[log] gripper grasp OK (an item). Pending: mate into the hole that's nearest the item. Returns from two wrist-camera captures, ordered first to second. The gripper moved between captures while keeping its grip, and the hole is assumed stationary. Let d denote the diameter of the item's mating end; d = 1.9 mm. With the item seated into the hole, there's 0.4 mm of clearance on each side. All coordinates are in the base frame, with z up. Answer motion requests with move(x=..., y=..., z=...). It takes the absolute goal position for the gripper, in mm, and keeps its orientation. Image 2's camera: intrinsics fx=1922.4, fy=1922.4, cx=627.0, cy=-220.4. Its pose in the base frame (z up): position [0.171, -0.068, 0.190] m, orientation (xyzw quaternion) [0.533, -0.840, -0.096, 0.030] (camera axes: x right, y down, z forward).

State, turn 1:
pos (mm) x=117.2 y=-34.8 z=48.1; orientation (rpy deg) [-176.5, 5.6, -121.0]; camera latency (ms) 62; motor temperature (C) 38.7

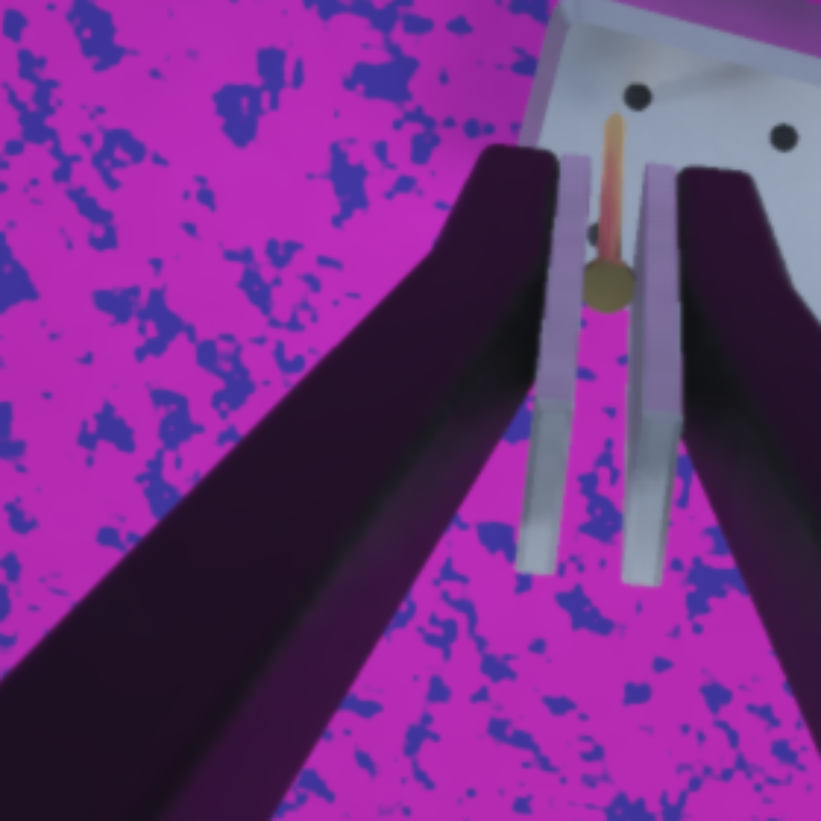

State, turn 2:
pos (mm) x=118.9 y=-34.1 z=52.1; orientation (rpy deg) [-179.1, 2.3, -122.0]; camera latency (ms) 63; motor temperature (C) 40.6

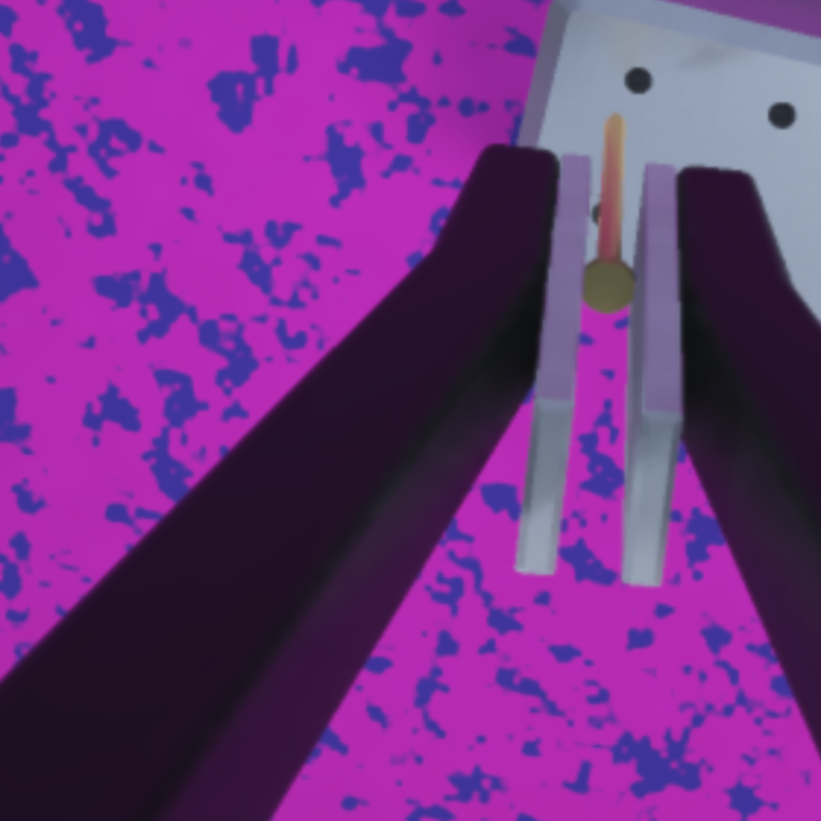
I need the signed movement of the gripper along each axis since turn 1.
x=1.7 y=0.7 z=4.0
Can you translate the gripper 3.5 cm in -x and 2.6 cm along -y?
move(x=83.9, y=-60.1, z=52.1)
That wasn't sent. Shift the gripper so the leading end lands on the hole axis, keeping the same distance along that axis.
move(x=119.1, y=-36.2, z=52.1)
